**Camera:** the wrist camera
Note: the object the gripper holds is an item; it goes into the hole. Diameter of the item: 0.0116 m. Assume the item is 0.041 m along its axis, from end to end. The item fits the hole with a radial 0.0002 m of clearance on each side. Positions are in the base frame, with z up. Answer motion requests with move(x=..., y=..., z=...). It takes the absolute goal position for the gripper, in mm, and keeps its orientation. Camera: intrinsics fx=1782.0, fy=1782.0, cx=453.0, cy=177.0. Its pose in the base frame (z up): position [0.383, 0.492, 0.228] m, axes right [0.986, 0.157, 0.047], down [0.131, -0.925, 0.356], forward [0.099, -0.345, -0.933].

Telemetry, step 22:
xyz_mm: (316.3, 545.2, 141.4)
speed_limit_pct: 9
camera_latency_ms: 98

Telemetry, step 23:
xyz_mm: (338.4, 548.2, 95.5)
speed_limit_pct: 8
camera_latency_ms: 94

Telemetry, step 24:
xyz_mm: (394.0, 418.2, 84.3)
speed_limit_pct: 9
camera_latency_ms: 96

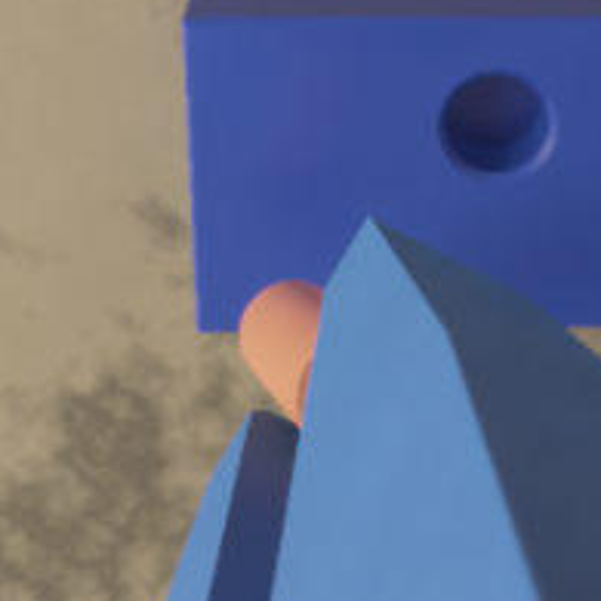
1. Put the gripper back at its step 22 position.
move(x=316.3, y=545.2, z=141.4)
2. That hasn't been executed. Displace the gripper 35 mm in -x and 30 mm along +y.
move(x=359.0, y=448.2, z=84.3)
